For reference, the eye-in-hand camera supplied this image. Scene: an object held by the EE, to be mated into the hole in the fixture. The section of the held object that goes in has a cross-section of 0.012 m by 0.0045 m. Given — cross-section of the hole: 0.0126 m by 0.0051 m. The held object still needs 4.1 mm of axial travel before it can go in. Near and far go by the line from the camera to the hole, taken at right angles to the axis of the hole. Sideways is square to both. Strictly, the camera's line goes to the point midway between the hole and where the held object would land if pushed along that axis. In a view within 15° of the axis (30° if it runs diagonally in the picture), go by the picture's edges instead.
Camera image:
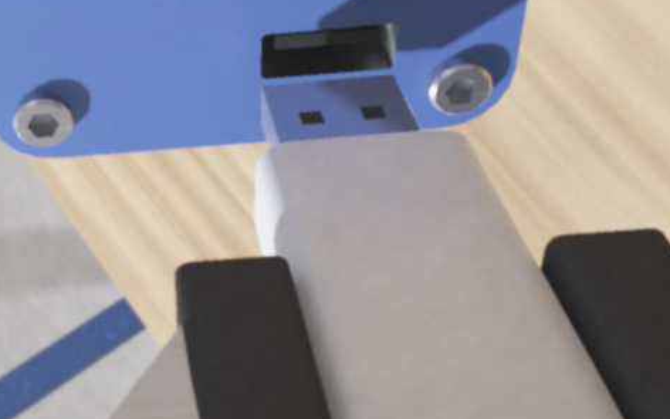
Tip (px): (326, 98)
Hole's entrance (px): (328, 51)
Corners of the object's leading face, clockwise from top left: (260, 83), (393, 72), (389, 112), (260, 123)
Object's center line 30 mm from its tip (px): (425, 350)
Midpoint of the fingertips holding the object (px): (409, 292)
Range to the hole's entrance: 10.4 cm
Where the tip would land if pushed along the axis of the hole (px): (316, 73)
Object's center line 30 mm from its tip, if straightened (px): (422, 347)

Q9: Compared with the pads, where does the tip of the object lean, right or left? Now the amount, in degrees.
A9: Left, 0.4°

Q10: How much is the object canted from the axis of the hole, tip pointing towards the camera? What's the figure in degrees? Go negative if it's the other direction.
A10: +0.7

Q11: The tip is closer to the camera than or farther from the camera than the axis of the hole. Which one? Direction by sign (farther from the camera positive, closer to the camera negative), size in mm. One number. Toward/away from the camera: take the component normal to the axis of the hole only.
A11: +1.9

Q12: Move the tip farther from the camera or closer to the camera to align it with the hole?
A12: Closer

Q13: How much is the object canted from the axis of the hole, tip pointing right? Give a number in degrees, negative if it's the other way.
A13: -0.2

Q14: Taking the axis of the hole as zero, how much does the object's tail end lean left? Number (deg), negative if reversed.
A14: -0.2
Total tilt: 0.7°
